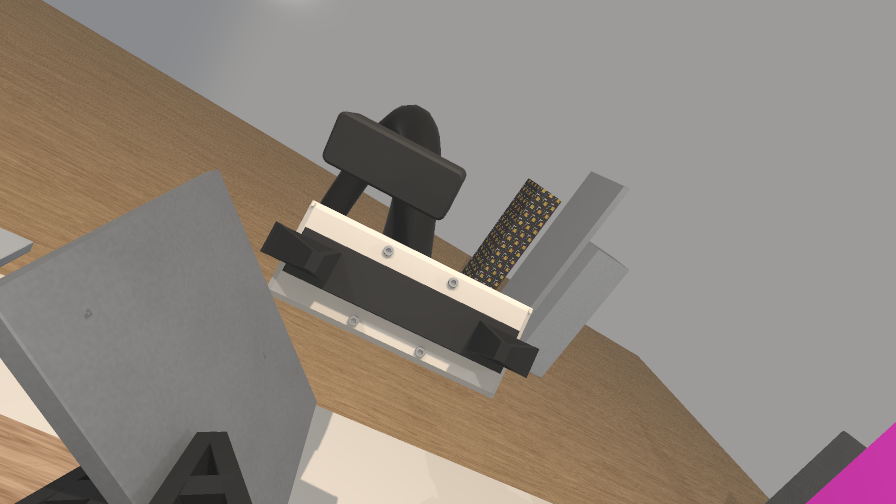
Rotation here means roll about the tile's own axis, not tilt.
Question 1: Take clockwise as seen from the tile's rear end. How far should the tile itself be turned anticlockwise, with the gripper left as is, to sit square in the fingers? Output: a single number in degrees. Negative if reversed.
-14
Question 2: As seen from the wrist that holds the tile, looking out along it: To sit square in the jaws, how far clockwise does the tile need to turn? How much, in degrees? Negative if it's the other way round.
14
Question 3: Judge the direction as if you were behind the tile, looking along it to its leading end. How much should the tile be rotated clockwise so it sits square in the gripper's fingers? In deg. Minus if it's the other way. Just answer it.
14
